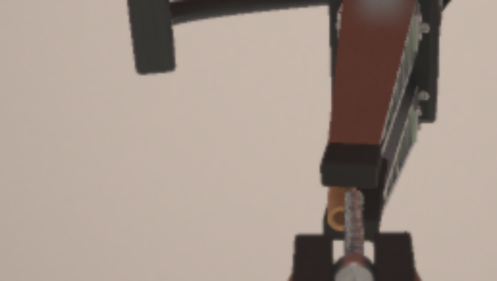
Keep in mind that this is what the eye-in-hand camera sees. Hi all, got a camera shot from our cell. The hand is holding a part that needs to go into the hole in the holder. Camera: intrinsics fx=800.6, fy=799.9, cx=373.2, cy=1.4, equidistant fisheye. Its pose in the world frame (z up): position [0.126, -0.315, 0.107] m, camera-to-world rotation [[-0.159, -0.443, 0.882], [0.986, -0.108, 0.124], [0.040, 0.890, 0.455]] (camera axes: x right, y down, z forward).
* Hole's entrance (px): [342, 218]
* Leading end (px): [353, 196]
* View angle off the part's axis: 32°
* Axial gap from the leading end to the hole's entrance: 30.0 mm
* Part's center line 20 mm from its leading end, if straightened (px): [354, 242]
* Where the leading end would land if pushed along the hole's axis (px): [352, 140]
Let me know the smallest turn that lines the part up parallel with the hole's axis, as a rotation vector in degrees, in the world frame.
[0, 3, -1]
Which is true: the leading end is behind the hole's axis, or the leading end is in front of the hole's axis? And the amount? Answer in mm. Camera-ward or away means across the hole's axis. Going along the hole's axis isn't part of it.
29.0 mm in front
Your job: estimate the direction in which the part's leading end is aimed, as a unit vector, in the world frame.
[0.98, 0.13, 0.16]
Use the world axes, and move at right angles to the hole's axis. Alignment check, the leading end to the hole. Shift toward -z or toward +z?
+z
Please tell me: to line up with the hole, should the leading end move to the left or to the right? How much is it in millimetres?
3.3 mm left
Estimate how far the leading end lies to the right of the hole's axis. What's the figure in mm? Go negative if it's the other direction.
3.3
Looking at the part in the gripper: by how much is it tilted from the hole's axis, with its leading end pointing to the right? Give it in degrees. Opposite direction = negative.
1
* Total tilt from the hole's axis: 3°
